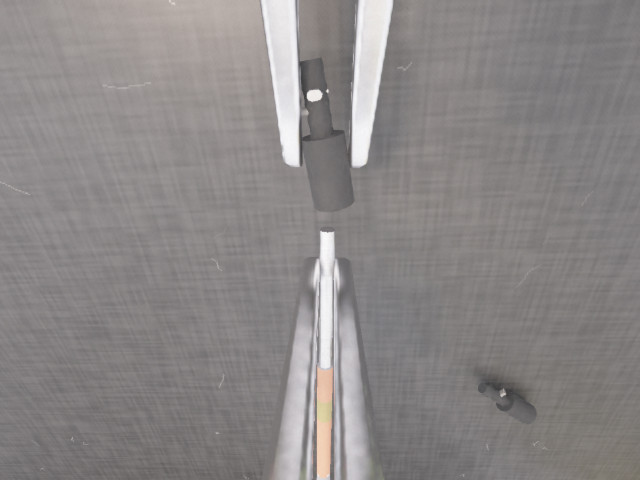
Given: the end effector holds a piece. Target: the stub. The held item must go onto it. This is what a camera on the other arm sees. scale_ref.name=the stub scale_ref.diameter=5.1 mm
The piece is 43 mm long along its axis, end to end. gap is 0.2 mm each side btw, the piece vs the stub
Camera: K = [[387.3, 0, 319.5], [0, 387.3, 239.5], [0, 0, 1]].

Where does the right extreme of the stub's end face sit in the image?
(335, 229)

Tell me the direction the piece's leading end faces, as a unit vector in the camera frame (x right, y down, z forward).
[0.17, 0.89, 0.42]

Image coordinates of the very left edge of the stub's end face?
(319, 229)

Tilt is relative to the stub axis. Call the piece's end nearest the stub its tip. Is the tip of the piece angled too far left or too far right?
Too far right

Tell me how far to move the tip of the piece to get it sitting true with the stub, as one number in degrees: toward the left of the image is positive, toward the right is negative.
10°

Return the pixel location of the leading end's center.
(334, 203)

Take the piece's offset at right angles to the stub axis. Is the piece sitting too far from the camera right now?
No

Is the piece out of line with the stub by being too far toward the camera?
Yes

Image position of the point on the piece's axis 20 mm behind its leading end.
(323, 141)

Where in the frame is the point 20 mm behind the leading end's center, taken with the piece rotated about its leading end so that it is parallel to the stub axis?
(335, 140)

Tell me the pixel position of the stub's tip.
(327, 229)

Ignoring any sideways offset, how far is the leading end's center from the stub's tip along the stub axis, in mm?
10.3 mm

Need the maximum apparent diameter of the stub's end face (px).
15 px

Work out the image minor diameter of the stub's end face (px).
6 px

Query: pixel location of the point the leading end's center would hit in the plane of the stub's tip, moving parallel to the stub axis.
(333, 233)

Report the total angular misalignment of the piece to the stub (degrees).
10°
